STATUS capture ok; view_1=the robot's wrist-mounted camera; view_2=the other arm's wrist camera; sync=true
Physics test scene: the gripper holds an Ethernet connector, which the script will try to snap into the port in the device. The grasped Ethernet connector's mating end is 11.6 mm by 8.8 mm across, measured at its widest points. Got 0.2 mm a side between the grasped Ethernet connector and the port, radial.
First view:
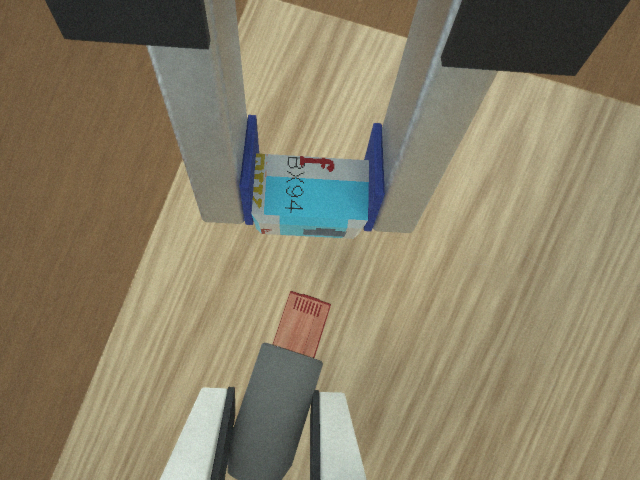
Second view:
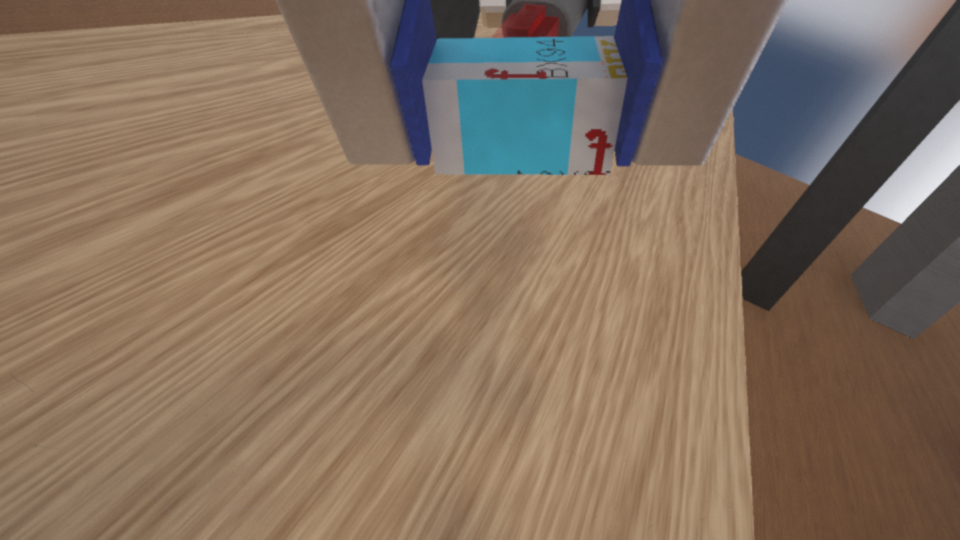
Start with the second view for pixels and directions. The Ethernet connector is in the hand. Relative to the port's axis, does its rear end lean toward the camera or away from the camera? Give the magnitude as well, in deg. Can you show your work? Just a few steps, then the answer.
Tip at [517, 54]
30 mm back along its center line: [549, 8]
If it were straight, that would be at [519, 9]
The difference has a component of 3.9 px toward the camera
At about 4.17 px/mm, that's 3.9 / 4.17 = 0.9 mm
Its rear end leans asin(0.9 / 30) = 2° that way, so its tip points away from the camera
Answer: Toward, 2°
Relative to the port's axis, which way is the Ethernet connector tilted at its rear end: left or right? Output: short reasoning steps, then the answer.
Tip at [517, 54]
30 mm back along its center line: [549, 8]
If it were straight, that would be at [519, 9]
The difference has a component of 29.9 px right
At about 3.78 px/mm, that's 29.9 / 3.78 = 7.9 mm
Its rear end leans asin(7.9 / 30) = 15° that way, so its tip points left
Answer: Right
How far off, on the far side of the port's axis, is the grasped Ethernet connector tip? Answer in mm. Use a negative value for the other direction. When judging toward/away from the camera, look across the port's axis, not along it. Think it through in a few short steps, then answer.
The second view: tip at [517, 54], port at [499, 86]
The first view: tip at [310, 298], port at [324, 233]
Let g be the gap along the axis, d the offset away from the second view's camera, and s the offset to the right in the second view
s ≈ 3.2 mm
In the second view it looks 7.0 mm out along the axis: 0.41 g - 0.91 d + 0.04 s = 7.0
In the first view it looks 18.1 mm out along the axis: 0.97 g + 0.22 d = 18.1
Solving: g = 18.5 mm, d = 0.8 mm
Answer: 0.8
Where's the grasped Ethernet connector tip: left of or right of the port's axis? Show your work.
Tip at [517, 54], port at [499, 86]
Gap along the axis ≈ 18.4 mm
Pushed straight in, it lands at [515, 91]
Its miss has a component of 16.3 px right
Scale that way ≈ 5.17 px/mm
Offset = 16.3 / 5.17 = 3.2 mm
Answer: Right
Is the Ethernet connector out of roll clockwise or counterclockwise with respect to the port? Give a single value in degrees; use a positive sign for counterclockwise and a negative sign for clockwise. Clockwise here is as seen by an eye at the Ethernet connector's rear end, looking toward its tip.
0
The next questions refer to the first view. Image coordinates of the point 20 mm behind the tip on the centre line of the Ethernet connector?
[287, 369]
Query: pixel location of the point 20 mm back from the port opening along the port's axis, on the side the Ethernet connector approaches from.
[321, 304]
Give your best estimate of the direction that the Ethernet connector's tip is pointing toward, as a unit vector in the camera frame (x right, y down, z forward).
[0.30, -0.93, 0.23]
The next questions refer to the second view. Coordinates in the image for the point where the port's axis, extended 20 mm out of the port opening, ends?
[503, 46]
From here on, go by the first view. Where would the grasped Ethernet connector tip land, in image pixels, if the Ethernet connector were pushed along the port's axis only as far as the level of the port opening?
[313, 233]
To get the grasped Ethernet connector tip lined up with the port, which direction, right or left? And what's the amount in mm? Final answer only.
Right, 3.1 mm
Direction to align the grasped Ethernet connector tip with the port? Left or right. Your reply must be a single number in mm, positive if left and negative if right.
-3.1
